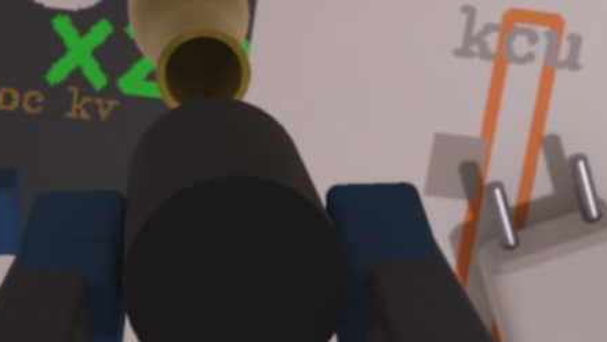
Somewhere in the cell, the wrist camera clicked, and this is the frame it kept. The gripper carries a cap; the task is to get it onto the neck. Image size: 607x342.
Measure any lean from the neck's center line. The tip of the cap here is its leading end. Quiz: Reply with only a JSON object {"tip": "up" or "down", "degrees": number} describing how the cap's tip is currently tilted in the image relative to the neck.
{"tip": "down", "degrees": 3}
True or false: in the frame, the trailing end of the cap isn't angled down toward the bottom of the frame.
True
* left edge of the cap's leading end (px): (126, 185)
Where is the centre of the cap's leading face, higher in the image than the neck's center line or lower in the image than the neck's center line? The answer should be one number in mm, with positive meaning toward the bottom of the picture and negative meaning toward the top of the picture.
4.2
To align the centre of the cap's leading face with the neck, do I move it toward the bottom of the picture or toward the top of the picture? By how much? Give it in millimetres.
up, 4.2 mm
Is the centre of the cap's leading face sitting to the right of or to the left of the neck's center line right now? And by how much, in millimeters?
left, 0.4 mm
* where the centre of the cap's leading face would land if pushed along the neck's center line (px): (200, 110)
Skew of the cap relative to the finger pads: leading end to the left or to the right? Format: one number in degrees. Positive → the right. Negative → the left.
-3
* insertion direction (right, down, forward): [-0.09, -0.23, 0.97]
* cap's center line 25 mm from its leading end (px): (233, 268)
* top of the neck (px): (203, 74)
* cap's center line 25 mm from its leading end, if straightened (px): (237, 285)
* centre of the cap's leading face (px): (215, 183)
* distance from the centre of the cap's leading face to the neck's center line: 4.2 mm
